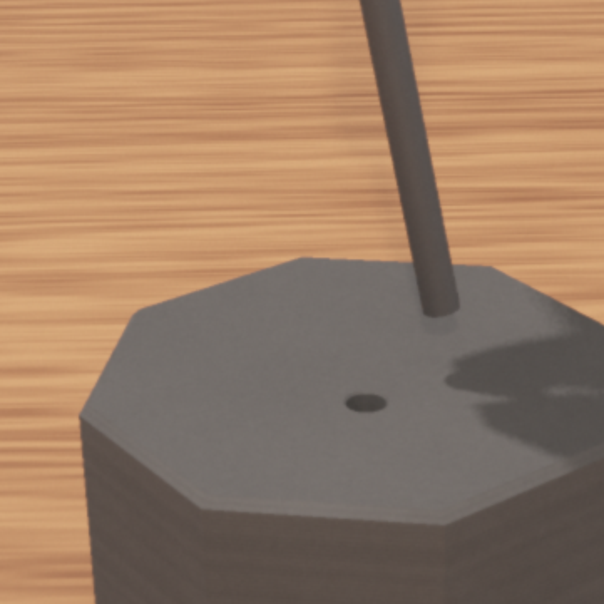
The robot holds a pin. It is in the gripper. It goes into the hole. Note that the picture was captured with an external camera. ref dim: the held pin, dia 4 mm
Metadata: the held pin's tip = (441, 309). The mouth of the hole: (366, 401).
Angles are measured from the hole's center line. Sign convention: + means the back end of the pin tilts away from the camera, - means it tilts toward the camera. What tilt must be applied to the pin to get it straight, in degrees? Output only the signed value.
-2
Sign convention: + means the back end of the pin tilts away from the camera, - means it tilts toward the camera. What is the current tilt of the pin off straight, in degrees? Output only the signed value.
+2
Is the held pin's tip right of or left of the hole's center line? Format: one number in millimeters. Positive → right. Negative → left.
7.9
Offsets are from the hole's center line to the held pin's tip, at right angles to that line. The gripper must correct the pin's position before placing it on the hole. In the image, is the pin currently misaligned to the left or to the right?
To the right
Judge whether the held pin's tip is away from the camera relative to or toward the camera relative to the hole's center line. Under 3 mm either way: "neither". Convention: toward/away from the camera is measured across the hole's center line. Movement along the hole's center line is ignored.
Away
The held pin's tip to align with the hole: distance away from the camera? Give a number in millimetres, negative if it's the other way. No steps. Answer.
-5.2
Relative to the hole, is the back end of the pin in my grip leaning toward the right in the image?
No
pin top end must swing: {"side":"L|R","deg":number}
{"side":"R","deg":11}
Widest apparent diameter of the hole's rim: 41 px
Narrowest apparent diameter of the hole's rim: 20 px
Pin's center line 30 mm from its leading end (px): (387, 37)
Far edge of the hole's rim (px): (366, 391)
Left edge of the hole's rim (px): (345, 401)
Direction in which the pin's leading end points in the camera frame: [0.20, 0.89, 0.42]
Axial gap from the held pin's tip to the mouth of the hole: 8.2 mm
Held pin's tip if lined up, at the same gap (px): (365, 331)
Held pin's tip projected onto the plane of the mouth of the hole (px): (441, 377)
